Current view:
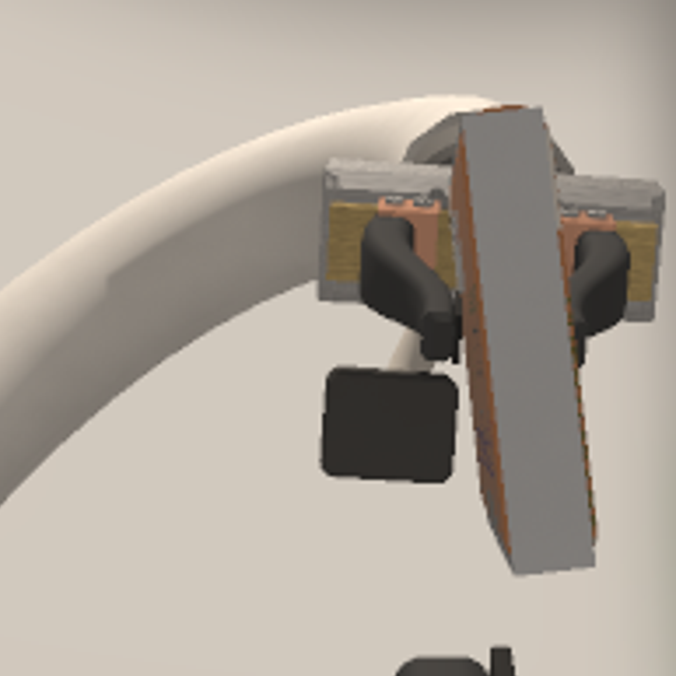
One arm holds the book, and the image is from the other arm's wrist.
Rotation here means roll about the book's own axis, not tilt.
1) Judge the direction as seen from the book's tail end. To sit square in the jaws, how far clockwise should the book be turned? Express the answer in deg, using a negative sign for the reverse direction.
-10
